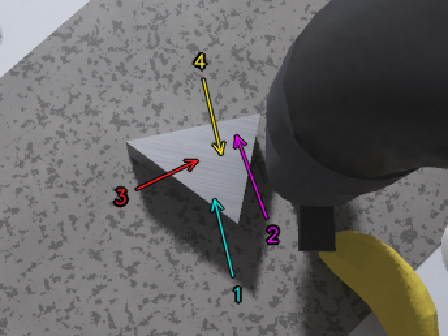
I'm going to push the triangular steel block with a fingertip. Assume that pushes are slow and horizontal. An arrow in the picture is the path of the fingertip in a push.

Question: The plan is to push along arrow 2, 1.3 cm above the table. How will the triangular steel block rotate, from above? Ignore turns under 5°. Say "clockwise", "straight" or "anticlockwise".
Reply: anticlockwise
